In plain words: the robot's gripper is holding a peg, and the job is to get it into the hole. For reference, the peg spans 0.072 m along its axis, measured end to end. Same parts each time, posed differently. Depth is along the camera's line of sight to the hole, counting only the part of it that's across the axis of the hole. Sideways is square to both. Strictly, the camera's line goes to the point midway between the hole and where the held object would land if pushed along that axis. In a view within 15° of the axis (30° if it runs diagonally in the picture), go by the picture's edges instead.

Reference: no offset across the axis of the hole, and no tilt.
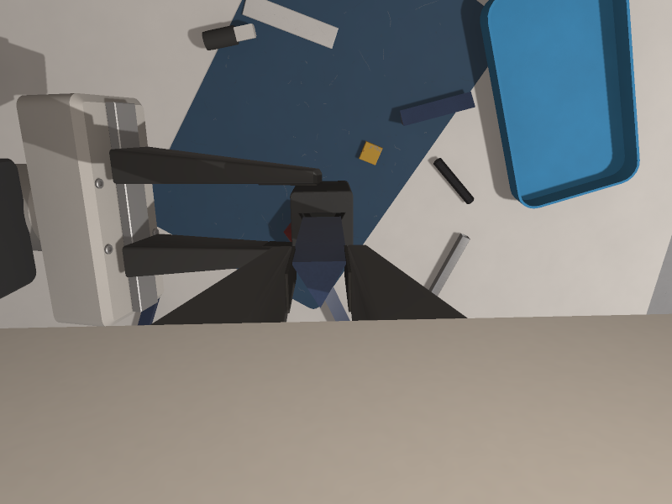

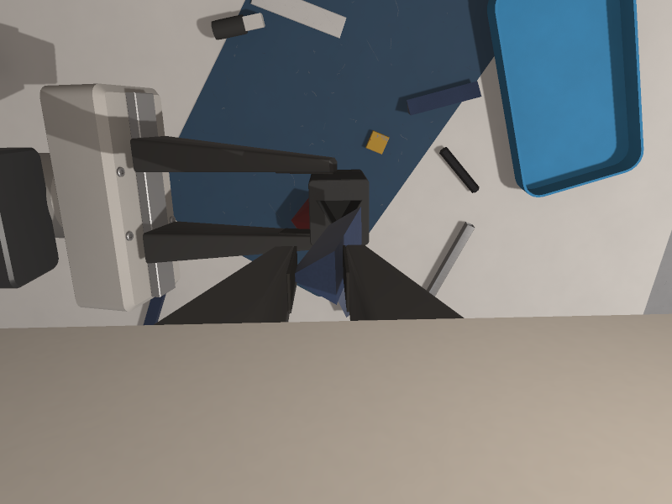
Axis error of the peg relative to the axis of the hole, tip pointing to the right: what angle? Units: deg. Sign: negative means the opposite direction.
+10
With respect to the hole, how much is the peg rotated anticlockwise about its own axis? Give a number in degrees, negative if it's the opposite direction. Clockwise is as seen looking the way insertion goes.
+31
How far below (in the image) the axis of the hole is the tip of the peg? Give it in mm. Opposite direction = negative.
+2.8
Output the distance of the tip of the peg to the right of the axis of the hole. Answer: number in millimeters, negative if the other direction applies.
+4.6

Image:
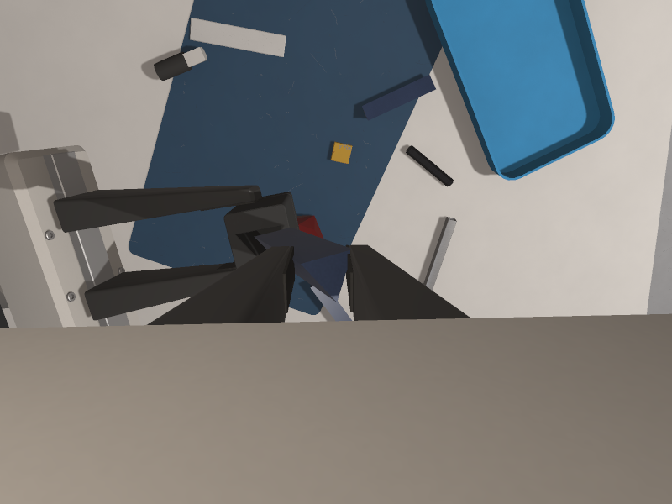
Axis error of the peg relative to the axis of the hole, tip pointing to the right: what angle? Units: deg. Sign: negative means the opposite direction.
-14
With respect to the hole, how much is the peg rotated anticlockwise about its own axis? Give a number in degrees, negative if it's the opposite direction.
0
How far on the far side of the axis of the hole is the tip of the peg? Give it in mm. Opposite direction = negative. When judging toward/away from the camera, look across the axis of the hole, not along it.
-4.6
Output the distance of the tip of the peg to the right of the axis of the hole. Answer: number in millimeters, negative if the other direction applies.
+5.4

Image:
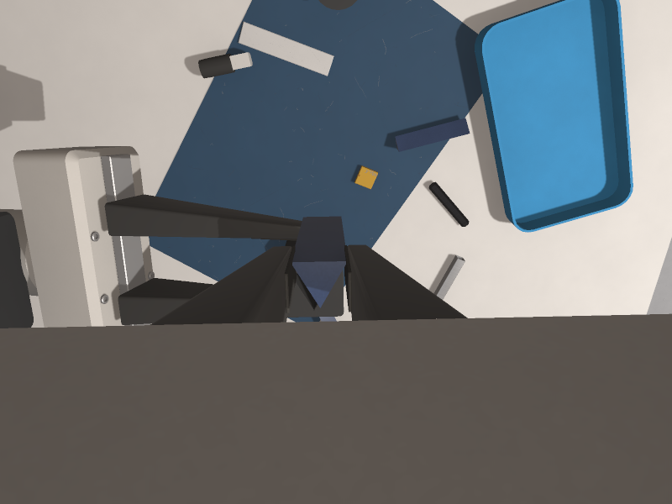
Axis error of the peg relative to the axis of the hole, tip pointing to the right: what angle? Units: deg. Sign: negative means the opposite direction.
0
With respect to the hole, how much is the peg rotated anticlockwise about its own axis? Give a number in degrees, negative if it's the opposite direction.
0
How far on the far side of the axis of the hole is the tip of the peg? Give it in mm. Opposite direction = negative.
-27.2
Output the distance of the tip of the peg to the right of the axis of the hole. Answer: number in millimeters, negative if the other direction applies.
+2.3

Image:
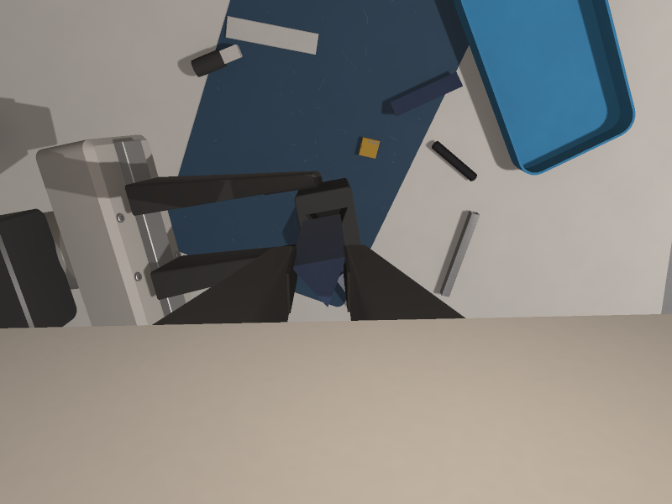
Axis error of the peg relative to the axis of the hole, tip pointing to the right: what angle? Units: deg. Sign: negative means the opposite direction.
0
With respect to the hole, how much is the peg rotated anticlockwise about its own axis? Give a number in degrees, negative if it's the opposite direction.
0
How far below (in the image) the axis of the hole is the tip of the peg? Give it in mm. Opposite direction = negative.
-1.5
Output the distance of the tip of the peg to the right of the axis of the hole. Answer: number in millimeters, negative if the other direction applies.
-2.1

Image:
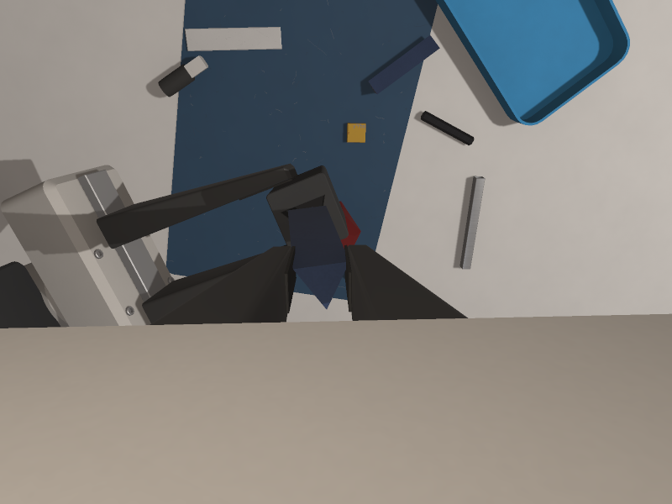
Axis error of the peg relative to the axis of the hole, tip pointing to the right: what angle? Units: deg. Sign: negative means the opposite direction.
-6
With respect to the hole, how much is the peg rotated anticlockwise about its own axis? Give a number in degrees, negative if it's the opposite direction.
-16
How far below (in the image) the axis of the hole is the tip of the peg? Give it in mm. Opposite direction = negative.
+0.7
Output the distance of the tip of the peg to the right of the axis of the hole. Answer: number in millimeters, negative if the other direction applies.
+0.3

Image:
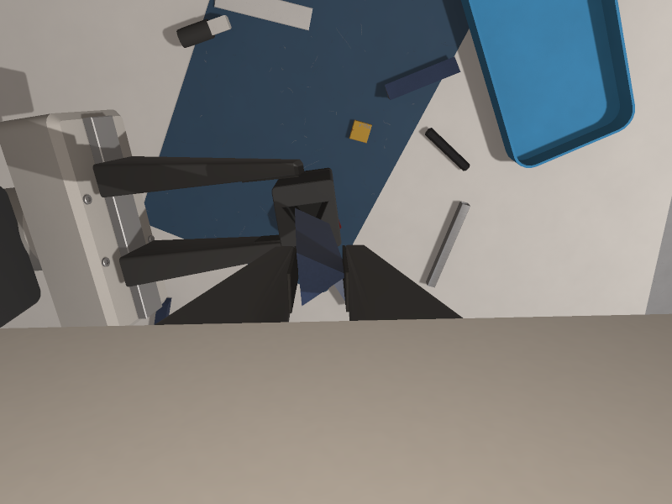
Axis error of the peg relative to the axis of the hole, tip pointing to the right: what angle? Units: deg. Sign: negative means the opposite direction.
-4
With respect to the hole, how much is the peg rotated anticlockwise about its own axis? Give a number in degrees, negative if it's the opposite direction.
-33
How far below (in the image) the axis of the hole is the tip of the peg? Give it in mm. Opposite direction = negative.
+2.2
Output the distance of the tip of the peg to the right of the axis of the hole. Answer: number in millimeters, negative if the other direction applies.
+0.4

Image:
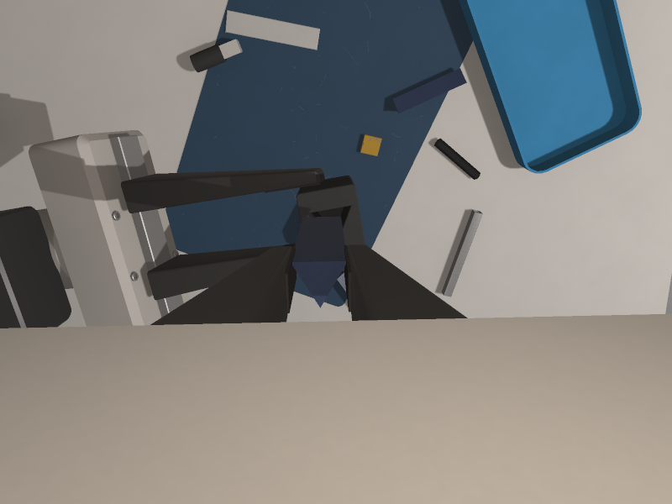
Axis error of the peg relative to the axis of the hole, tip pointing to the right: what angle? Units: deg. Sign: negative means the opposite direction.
0
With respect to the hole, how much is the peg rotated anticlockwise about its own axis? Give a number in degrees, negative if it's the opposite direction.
-9
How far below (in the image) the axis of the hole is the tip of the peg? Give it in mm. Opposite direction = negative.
+0.4
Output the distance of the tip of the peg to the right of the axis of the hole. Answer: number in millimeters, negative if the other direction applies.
-4.1
